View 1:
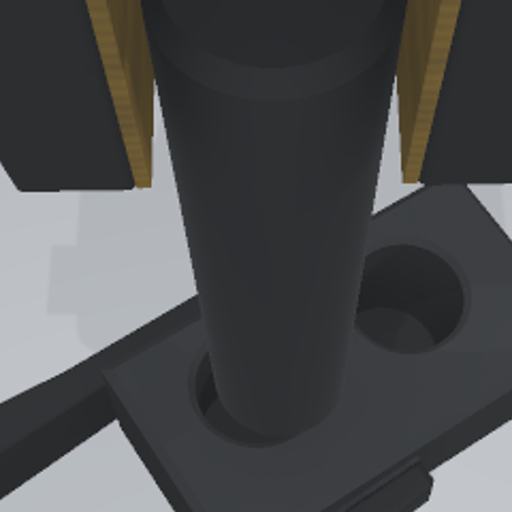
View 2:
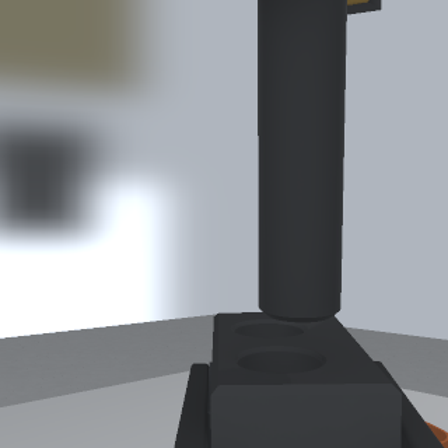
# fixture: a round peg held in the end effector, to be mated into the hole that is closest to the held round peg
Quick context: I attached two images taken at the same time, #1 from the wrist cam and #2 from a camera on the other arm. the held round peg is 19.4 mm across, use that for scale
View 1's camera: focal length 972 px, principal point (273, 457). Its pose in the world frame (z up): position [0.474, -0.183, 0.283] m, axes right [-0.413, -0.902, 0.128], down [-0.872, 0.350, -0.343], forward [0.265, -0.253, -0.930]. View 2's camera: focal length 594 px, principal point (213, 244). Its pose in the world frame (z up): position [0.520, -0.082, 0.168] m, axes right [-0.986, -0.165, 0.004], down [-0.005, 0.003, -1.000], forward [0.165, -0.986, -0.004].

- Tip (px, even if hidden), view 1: (279, 377)
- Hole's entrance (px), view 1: (256, 383)
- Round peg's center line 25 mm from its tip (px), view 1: (278, 306)
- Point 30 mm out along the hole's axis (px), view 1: (260, 297)
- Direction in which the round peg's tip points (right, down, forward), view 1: [0.01, 0.28, 0.96]
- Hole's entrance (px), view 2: (279, 358)
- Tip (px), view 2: (299, 312)
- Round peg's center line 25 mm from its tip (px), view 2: (300, 208)
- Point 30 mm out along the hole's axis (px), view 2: (278, 233)
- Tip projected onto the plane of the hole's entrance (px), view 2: (299, 357)
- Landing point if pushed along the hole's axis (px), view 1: (276, 403)
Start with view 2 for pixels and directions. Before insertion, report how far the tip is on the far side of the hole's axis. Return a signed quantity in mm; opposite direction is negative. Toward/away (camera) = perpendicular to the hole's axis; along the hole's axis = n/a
1.4
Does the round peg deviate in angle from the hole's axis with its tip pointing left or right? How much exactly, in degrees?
0 degrees
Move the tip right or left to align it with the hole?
Left
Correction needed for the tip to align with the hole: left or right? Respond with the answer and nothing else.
Left
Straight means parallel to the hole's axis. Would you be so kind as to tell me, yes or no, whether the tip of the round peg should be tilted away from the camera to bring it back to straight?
No
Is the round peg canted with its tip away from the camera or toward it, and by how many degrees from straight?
Tip away from the camera, 3°
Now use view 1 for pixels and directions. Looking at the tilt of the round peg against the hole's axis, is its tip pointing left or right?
Right
